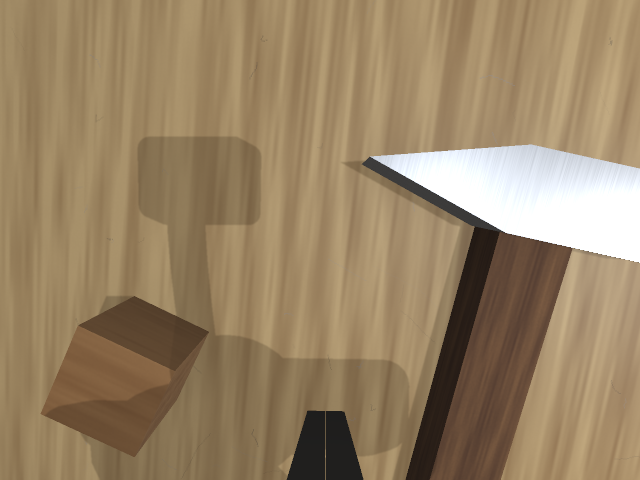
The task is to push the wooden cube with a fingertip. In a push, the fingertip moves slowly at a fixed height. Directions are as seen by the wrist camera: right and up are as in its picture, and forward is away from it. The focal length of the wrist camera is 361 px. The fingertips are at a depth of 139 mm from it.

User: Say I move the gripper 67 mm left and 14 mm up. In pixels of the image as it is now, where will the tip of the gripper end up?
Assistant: [151, 382]

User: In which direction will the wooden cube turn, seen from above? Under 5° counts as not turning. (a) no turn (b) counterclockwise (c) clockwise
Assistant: a

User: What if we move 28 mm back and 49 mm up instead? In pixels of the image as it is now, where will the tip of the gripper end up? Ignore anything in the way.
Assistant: [327, 304]

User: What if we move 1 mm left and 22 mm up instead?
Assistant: [322, 361]

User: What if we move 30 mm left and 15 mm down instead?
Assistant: [247, 457]

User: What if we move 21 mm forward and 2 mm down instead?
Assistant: [325, 400]

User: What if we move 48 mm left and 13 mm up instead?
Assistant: [202, 384]
